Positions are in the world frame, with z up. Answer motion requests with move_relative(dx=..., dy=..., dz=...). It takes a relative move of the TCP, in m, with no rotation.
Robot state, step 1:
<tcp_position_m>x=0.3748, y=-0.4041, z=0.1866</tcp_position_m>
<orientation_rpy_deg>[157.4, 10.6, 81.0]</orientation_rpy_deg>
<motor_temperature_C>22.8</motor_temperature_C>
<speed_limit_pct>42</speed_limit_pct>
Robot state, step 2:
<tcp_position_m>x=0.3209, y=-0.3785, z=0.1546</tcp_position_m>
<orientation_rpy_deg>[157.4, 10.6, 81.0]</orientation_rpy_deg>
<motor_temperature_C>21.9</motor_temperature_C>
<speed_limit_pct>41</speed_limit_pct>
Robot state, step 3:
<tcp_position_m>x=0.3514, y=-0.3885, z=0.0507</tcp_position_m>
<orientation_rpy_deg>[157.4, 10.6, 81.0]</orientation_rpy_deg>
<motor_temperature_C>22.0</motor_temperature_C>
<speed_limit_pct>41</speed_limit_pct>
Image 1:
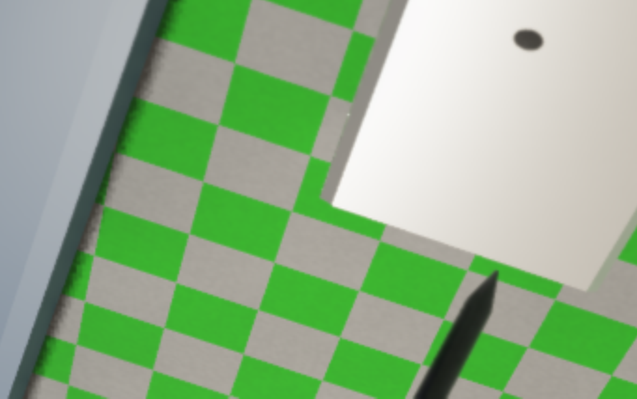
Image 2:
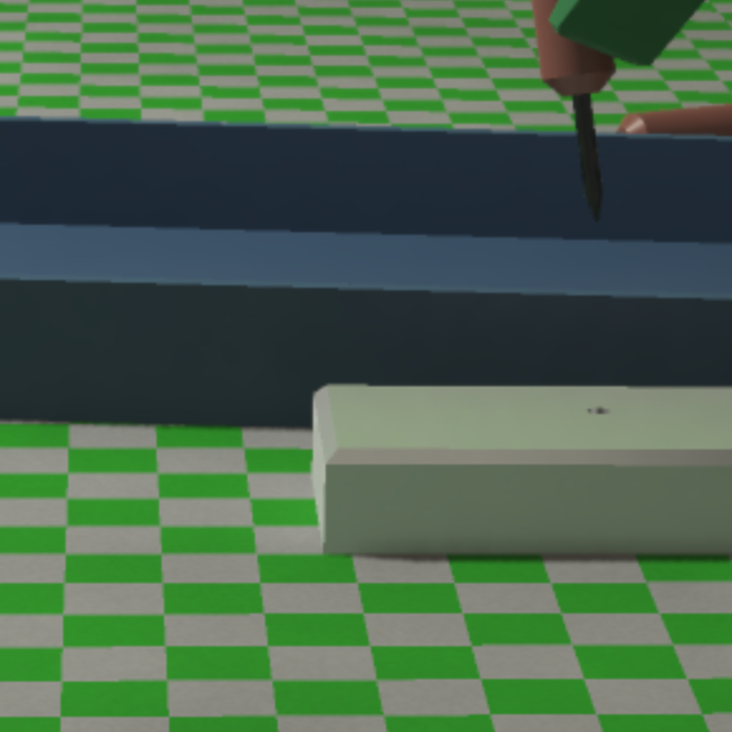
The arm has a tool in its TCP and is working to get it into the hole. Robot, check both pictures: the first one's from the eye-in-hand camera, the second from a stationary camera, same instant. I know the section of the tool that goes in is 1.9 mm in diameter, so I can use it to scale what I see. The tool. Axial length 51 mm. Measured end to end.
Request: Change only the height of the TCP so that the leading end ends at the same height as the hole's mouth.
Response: move_relative(dx=0.0000, dy=0.0000, dz=-0.0205)
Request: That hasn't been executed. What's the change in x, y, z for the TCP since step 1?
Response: x=-0.0234, y=0.0156, z=-0.1359
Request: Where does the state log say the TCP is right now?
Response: x=0.3514, y=-0.3885, z=0.0507
